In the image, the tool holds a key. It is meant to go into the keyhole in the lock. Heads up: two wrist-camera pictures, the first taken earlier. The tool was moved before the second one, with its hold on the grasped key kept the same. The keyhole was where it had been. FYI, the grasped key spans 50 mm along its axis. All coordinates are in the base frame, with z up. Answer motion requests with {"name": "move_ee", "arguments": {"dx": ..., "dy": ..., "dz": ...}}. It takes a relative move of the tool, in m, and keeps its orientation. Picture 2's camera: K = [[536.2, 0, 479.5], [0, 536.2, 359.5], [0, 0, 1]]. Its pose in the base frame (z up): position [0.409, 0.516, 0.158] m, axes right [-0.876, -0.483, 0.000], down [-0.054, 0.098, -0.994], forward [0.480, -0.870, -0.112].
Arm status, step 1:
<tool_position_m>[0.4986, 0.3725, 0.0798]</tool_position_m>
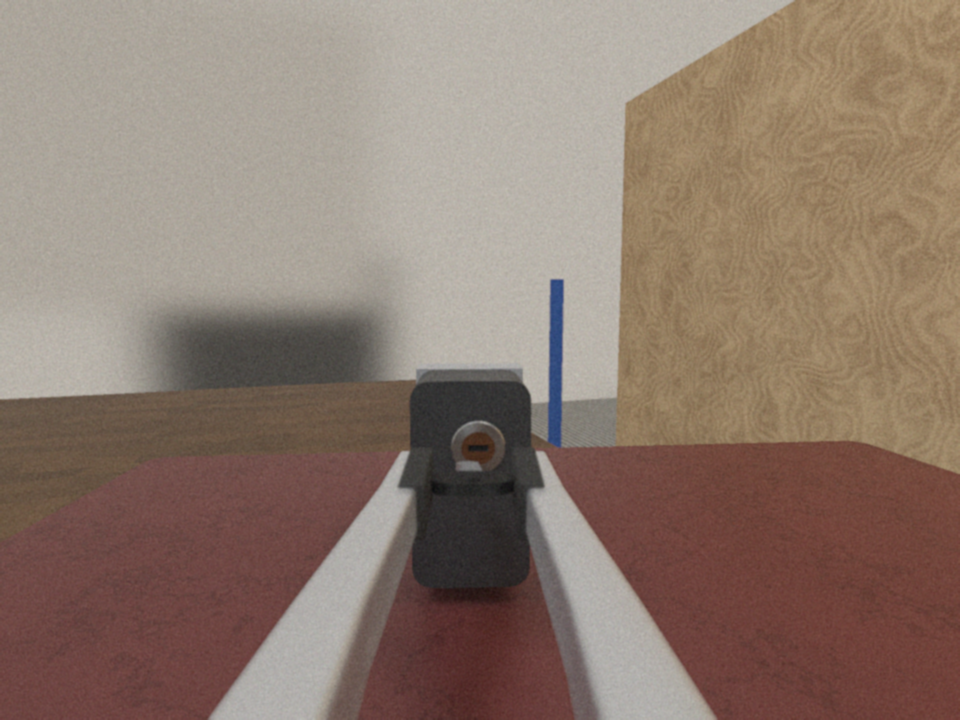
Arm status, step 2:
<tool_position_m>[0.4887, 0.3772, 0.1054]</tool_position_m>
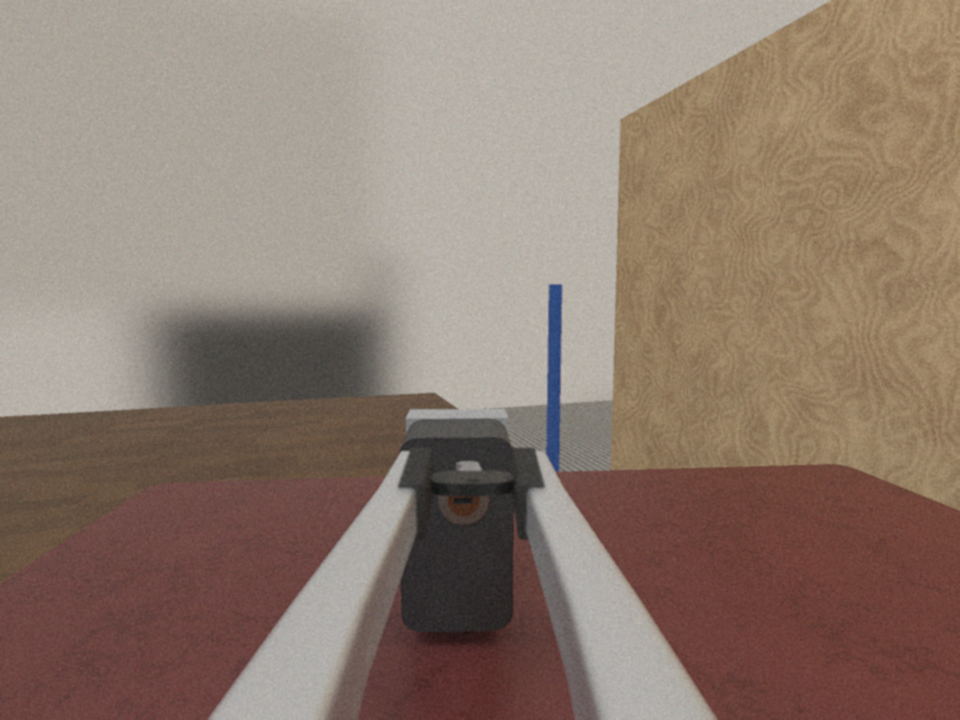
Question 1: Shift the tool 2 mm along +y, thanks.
{"name": "move_ee", "arguments": {"dx": 0.0000, "dy": 0.0020, "dz": 0.0000}}

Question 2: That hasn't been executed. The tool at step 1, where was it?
[0.4986, 0.3725, 0.0798]
